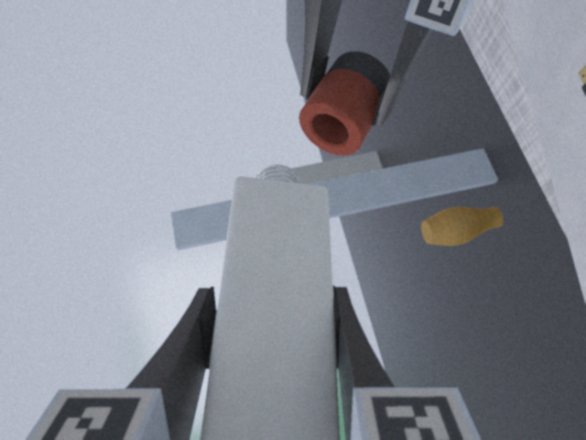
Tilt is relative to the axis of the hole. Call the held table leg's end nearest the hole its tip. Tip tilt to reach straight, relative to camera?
27° toward the camera.
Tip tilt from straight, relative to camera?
27° away from the camera.
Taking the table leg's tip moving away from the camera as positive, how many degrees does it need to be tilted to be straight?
-27°
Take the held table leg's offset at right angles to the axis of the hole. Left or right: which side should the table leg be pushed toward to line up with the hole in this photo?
right
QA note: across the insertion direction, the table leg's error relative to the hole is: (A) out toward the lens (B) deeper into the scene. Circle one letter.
A
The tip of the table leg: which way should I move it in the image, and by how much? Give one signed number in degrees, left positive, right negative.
-19°
